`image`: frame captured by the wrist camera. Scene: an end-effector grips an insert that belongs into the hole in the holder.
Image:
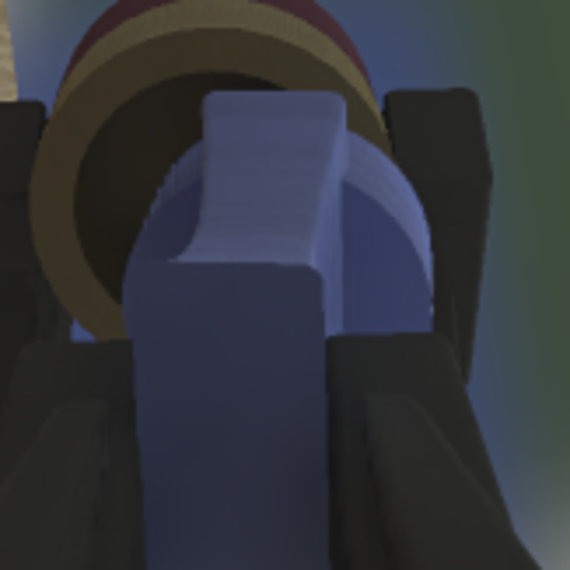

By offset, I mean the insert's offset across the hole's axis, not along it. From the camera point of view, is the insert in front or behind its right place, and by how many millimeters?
Behind, 3 mm
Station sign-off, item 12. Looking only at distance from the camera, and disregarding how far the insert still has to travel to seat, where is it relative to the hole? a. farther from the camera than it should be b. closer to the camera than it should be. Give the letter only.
a
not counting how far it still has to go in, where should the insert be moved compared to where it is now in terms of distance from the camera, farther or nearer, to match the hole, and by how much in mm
nearer, 3 mm
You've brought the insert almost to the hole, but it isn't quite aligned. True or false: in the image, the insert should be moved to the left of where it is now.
True
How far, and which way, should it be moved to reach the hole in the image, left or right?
6 mm left
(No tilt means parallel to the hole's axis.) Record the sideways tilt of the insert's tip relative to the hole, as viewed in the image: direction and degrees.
Right, 6°
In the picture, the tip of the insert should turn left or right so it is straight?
left
